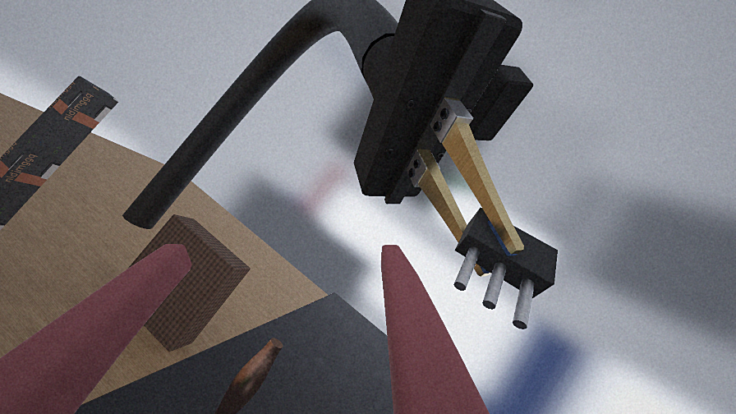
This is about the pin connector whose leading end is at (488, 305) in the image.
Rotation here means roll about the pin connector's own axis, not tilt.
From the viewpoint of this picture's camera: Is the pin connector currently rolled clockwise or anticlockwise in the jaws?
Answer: Anticlockwise
